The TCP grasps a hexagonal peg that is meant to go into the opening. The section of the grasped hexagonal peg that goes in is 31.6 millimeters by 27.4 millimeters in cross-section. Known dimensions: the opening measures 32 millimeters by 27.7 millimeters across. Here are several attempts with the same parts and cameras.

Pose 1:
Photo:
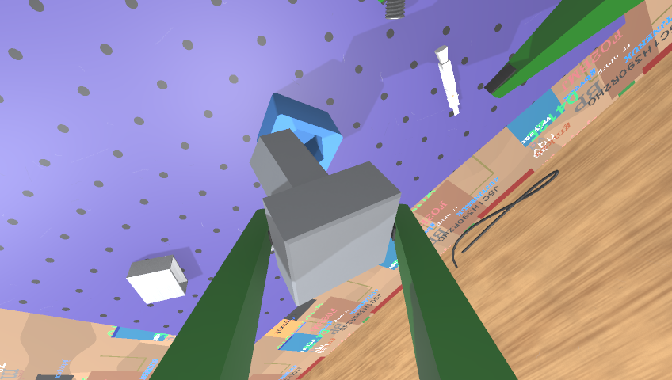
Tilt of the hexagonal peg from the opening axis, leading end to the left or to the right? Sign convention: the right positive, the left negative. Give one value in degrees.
-14
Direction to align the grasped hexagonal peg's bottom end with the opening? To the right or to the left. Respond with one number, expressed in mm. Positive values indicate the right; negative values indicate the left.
13.1
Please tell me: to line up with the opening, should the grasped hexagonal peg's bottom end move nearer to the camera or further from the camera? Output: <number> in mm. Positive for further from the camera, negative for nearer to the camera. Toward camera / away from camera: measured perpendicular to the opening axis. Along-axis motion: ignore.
14.2
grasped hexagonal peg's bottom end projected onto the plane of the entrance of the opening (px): (274, 137)

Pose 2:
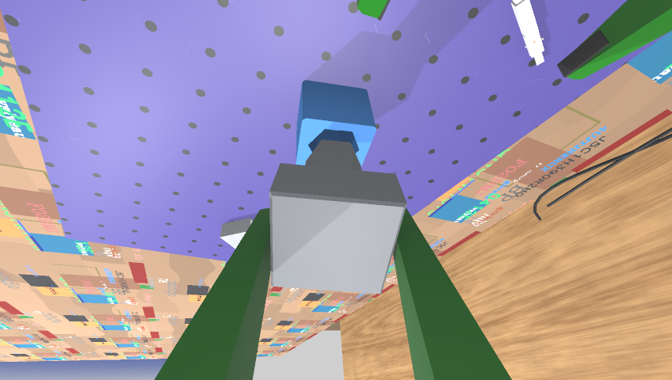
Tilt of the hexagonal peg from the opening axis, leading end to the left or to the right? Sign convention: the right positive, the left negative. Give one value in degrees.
3
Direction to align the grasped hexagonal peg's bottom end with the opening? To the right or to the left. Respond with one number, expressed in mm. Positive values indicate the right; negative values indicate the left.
1.1
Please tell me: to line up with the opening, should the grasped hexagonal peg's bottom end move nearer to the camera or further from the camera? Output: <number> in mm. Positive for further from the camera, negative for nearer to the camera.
1.7
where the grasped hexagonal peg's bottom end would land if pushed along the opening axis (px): (332, 145)

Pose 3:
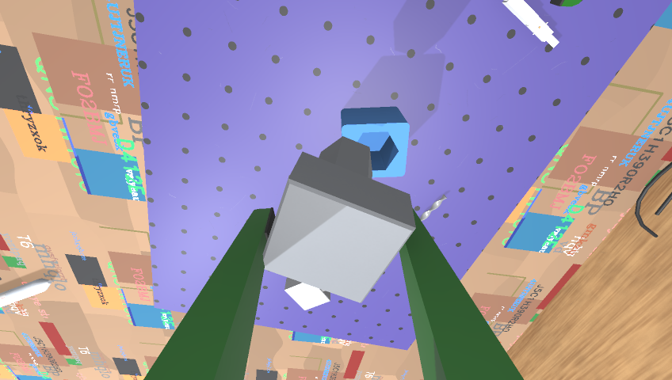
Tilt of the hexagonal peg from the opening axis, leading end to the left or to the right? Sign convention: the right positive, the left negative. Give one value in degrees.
7
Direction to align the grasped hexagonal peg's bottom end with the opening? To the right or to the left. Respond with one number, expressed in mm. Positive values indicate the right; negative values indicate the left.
17.7
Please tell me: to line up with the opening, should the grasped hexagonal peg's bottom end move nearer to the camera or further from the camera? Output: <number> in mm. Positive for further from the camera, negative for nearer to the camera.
10.3
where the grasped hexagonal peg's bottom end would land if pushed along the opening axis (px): (345, 143)

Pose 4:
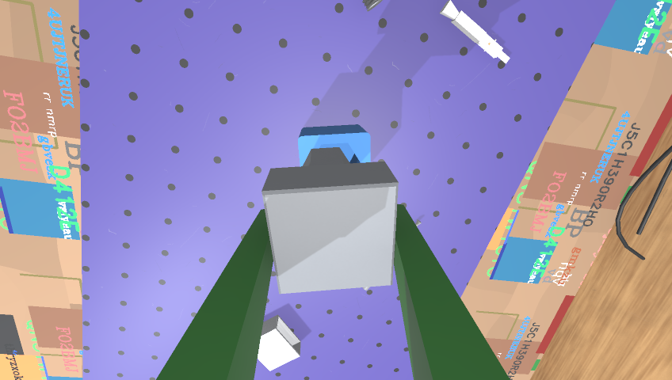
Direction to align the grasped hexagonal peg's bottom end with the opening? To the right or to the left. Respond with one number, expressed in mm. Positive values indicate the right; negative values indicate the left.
5.7
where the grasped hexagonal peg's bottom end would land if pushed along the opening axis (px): (326, 166)

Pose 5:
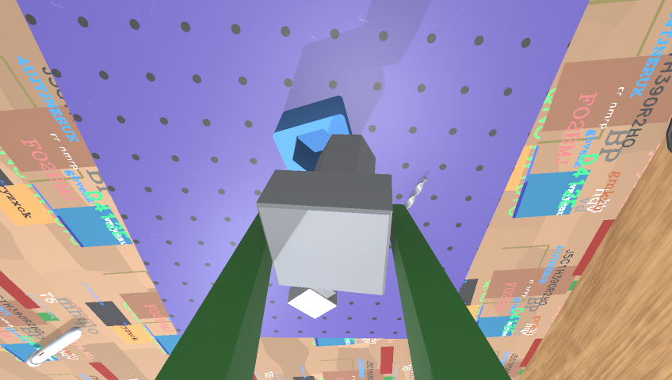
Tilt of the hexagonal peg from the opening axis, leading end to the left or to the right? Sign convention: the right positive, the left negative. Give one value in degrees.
9
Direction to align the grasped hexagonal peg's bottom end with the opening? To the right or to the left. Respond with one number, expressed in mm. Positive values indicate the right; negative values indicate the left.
-17.5
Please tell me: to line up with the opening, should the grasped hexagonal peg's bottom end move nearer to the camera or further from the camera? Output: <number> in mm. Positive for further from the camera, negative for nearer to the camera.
3.5
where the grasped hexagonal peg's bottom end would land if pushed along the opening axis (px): (346, 147)

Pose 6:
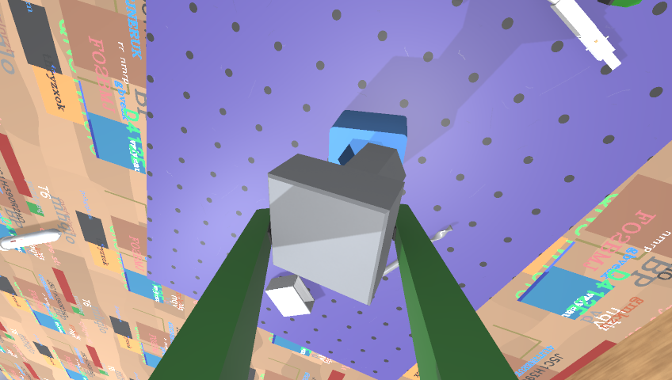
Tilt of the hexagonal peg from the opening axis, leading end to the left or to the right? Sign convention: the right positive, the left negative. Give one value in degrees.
13
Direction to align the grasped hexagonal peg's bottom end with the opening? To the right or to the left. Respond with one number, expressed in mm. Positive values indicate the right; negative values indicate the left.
-8.6
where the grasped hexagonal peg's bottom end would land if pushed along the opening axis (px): (379, 164)

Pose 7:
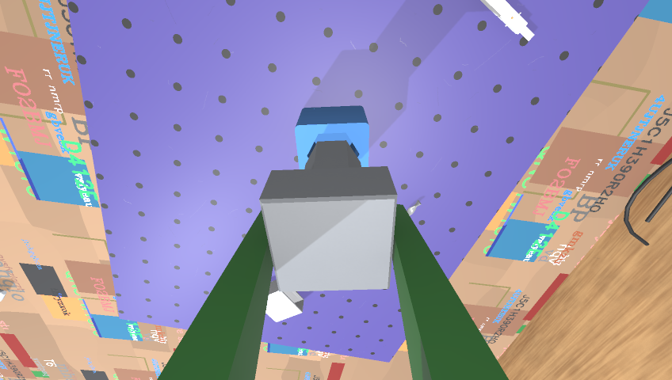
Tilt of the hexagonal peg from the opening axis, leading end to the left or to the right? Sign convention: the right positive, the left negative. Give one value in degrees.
0
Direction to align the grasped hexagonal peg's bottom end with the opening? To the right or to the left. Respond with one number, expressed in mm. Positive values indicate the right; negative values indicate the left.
0.0
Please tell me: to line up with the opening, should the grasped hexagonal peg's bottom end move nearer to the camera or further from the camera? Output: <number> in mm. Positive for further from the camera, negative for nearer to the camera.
0.0
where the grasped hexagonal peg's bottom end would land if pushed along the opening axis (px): (333, 155)
